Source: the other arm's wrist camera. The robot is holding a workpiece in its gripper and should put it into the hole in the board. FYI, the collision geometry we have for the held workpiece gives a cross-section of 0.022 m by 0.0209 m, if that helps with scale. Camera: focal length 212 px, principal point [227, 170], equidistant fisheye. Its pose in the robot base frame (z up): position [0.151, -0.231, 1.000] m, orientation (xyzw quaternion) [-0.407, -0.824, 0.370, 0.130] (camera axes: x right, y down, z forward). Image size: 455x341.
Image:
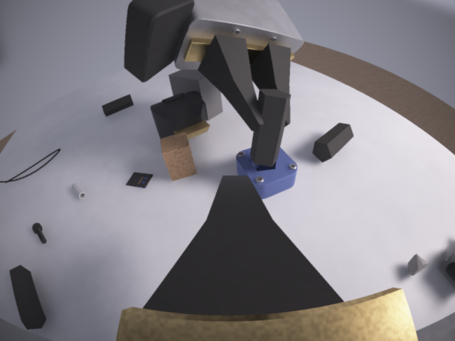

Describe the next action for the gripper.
Swing the workpiece's back end 8 deg left and 8 deg towards the camera, pivoting on its bottom. Twist it 15 deg counterclockwise, as seen from its back end. Move the workpiece 4 mm away from the camera. Then guide it straight in.
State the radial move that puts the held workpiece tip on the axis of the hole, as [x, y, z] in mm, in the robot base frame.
[-3.4, -1.8, 0.0]
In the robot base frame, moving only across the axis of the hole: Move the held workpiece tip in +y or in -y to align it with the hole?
-y
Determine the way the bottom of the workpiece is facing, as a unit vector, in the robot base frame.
[0.19, -0.04, -0.98]
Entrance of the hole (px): [263, 161]
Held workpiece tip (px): [263, 158]
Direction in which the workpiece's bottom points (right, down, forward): [-0.07, 0.80, 0.60]
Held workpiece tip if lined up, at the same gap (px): [264, 155]
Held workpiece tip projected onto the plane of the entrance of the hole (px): [263, 164]
